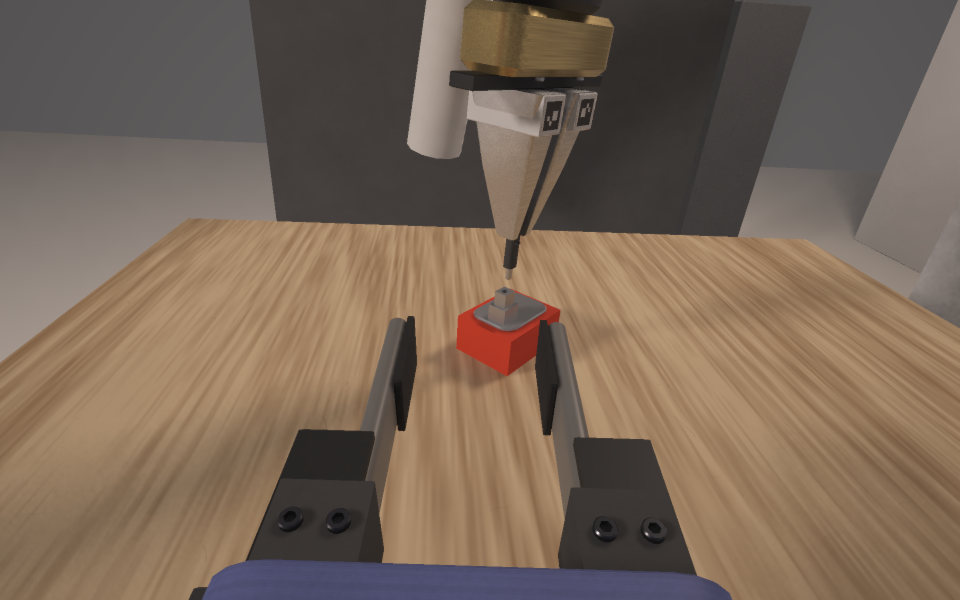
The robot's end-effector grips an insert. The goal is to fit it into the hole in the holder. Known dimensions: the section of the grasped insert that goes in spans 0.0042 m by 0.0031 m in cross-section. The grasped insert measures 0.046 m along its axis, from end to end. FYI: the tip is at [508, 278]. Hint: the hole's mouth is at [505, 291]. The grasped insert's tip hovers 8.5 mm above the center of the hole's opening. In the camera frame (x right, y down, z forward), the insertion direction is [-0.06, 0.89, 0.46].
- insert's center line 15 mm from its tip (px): [511, 253]
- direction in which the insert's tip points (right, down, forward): [-0.07, 0.88, 0.46]
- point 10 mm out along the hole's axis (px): [506, 275]
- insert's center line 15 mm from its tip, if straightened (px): [510, 253]
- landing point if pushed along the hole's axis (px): [507, 291]
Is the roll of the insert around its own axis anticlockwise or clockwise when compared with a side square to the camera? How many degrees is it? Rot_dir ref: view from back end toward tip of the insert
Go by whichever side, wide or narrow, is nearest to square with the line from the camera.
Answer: Hard to tell from this view: probably between 49° clockwise and 13° anticlockwise. I'd look again from closer, or from another side.
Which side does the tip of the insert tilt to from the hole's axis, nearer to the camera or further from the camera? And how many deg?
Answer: 0°
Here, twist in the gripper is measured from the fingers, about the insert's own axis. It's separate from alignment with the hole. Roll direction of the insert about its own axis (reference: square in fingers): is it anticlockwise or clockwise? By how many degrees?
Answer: Unclear from this view: probably between 28° clockwise and 34° anticlockwise. I'd look again from closer, or from another side.
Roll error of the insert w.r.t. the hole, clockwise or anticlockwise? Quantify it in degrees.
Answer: Hard to tell from this view: probably between 8° clockwise and 54° anticlockwise. I'd look again from closer, or from another side.
